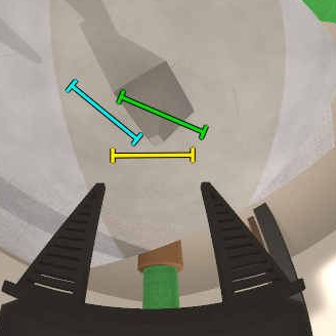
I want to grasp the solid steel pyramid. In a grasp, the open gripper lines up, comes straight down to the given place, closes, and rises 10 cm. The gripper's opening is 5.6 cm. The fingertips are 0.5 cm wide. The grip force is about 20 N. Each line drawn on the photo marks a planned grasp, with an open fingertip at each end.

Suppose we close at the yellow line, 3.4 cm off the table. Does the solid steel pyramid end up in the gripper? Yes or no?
No
